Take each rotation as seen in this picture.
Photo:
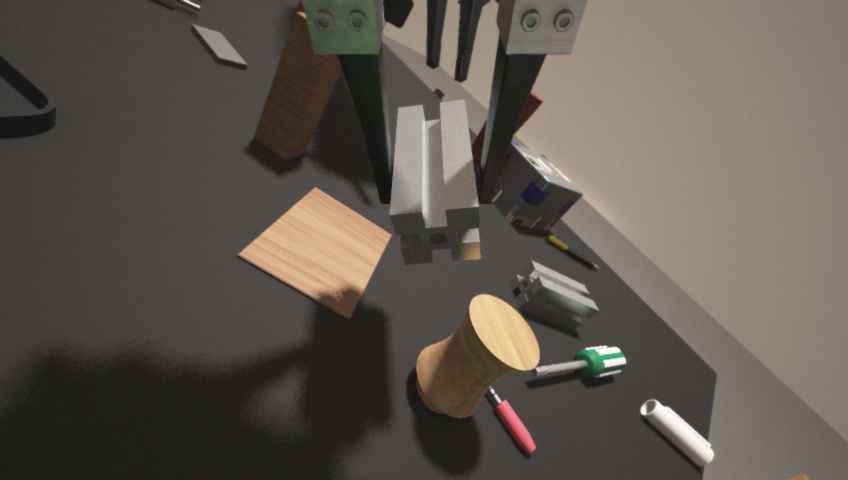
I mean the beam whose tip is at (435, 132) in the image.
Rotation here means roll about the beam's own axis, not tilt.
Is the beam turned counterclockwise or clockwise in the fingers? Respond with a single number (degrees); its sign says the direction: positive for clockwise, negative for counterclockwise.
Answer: -8
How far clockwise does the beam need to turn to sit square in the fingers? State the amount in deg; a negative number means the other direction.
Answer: 8
